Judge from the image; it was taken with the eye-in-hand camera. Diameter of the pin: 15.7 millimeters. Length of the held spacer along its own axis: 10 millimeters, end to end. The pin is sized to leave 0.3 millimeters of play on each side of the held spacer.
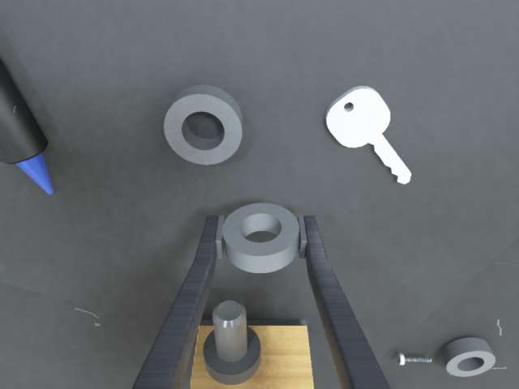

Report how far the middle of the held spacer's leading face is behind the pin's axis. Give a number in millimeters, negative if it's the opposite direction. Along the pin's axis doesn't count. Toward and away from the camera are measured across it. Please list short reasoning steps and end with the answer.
Leading end at x=261, y=244, pin at x=229, y=310
Gap along the axis ≈ 41.9 mm
Pushed straight on, it lands at x=261, y=311
Its miss has a component of 2.4 px toward the viewer
Scale that way ≈ 1.79 px/mm
Offset = 2.4 / 1.79 = 1.3 mm
Answer: -1.3
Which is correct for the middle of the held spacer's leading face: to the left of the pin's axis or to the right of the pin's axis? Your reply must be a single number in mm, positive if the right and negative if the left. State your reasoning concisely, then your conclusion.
Leading end at x=261, y=244, pin at x=229, y=310
Gap along the axis ≈ 41.9 mm
Pushed straight on, it lands at x=261, y=311
Its miss has a component of 32.4 px to the right
Scale that way ≈ 2.16 px/mm
Offset = 32.4 / 2.16 = 15.0 mm
Answer: 15.0
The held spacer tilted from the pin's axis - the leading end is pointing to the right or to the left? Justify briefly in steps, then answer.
Leading end at x=261, y=244
10 mm back along its center line: x=260, y=226
If it were straight, that would be at x=261, y=225
The difference has a component of 1.1 px to the left
At about 2.61 px/mm, that's 1.1 / 2.61 = 0.4 mm
Its back end leans asin(0.4 / 10) = 2° that way, so its leading end points to the right
Answer: Right
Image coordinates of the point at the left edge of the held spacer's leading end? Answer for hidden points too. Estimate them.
x=224, y=247
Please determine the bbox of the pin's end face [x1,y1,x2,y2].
[216, 300, 241, 320]
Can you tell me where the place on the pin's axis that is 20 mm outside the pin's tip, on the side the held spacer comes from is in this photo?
x=226, y=281
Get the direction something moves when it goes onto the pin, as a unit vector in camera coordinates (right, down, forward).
[0.00, 0.81, 0.59]
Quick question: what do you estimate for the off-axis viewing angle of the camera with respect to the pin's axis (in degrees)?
37°
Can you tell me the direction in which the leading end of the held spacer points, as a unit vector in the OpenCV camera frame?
[0.04, 0.78, 0.62]
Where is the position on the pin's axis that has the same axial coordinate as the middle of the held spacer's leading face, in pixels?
x=223, y=244
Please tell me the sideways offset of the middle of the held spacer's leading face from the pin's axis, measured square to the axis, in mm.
15.0 mm
